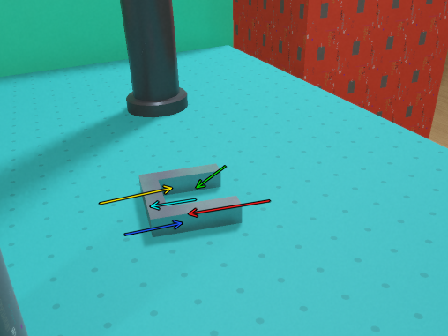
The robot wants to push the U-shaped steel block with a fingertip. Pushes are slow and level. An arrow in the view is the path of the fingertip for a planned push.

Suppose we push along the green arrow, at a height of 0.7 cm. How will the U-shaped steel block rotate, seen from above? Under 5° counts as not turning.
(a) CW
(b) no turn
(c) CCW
b
